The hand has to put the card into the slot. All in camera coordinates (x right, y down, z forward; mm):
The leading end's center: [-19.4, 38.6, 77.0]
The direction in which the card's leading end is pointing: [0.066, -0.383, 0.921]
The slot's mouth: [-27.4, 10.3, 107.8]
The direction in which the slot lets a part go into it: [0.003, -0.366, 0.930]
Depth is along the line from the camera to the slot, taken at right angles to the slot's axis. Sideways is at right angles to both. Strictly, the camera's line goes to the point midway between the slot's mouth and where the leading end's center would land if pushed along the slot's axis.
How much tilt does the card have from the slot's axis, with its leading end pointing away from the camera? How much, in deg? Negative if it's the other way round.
-2
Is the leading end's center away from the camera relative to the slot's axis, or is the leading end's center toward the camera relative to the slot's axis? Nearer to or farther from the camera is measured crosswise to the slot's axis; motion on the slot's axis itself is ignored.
Away
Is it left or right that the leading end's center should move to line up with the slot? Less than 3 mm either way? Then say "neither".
Left
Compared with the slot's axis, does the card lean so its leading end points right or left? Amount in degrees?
Right, 3°
